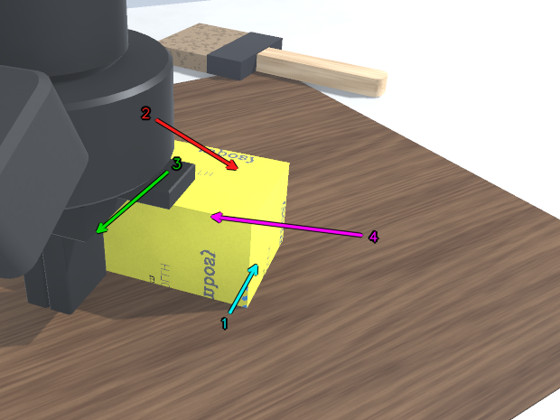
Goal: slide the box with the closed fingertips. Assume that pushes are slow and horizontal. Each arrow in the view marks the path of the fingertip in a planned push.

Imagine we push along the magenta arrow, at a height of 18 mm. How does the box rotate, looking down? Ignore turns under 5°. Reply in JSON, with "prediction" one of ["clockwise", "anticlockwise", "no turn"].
{"prediction": "no turn"}
